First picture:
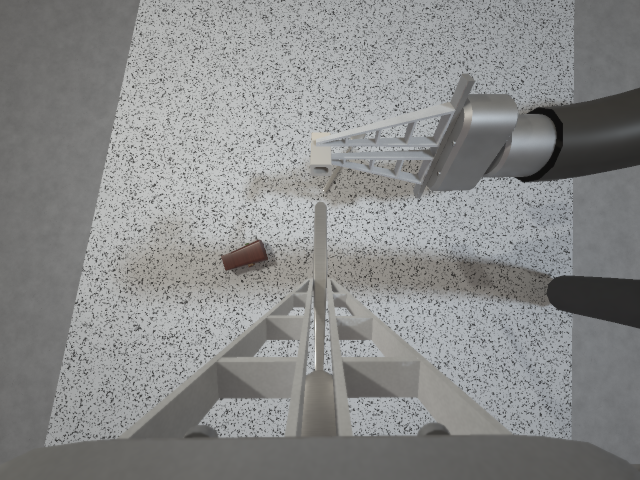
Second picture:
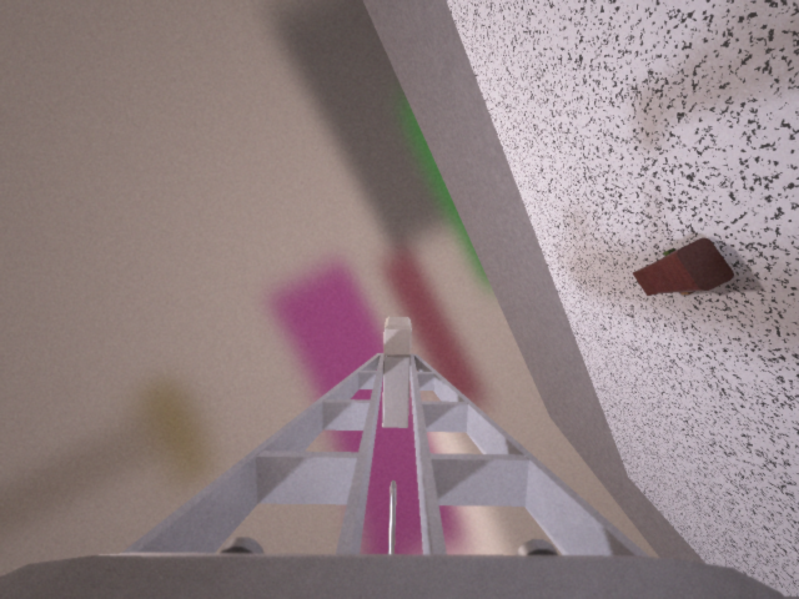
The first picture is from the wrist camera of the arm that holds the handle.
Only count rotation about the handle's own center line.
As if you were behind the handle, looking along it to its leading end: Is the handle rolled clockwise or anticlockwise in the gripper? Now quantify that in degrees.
0°

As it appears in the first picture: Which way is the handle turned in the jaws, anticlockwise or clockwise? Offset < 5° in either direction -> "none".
none
